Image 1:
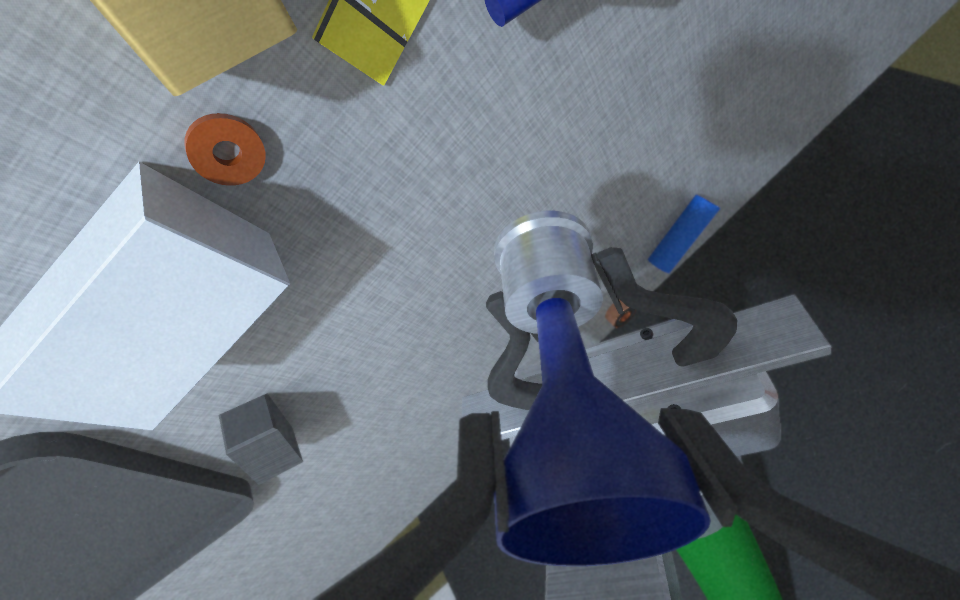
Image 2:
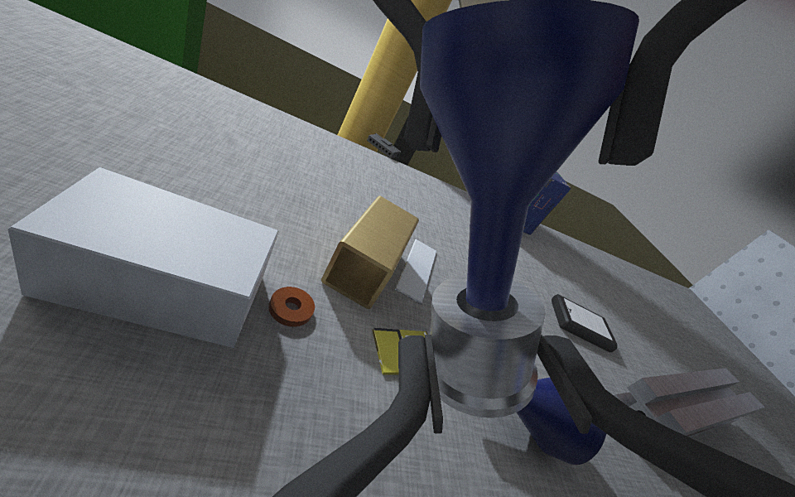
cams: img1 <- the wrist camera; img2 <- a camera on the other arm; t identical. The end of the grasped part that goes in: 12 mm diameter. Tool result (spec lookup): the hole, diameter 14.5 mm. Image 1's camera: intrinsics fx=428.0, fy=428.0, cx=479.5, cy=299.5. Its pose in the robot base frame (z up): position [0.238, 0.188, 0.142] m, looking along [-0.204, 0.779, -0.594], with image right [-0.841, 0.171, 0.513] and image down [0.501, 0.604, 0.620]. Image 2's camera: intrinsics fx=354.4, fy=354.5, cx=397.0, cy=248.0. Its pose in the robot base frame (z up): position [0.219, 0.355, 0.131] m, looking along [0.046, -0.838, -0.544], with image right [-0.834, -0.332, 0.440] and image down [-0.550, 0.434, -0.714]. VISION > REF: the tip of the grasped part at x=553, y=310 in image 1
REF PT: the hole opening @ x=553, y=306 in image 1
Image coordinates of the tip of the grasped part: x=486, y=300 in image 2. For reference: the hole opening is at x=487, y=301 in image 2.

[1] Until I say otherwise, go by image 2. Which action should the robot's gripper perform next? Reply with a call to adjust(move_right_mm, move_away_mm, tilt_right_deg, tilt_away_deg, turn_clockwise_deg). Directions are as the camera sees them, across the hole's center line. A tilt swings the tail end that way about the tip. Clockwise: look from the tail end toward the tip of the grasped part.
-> adjust(0.2, 0.6, 0, -8, 0)
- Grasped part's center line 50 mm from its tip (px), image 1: x=593, y=502
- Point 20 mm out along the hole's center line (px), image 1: x=566, y=372
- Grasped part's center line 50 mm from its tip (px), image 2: x=517, y=66
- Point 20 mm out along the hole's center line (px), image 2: x=496, y=225
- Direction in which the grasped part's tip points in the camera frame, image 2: [-0.03, 0.94, 0.34]
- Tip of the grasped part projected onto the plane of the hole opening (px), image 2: x=486, y=303
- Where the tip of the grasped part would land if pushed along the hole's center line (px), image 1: x=553, y=308
